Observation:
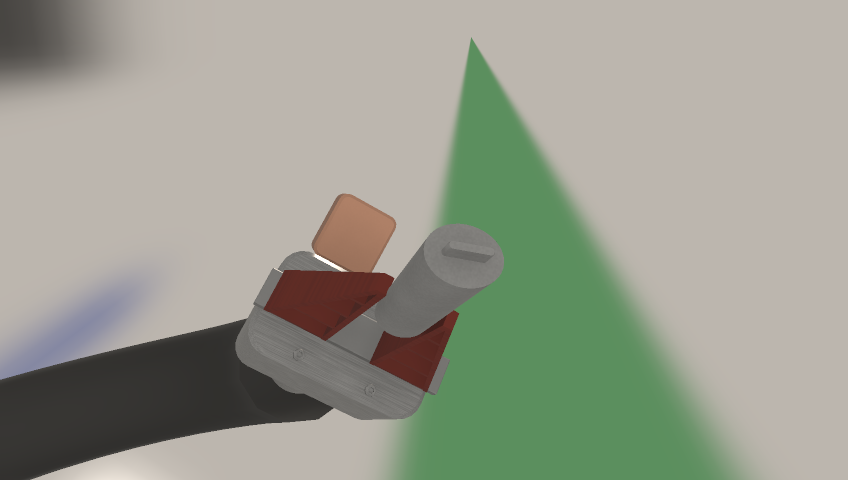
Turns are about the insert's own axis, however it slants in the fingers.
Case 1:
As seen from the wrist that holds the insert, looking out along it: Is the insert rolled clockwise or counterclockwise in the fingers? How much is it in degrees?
clockwise, 18°
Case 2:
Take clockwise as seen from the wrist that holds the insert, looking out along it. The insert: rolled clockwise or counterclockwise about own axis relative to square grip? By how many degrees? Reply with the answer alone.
clockwise, 18°
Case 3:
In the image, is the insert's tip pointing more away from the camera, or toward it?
toward
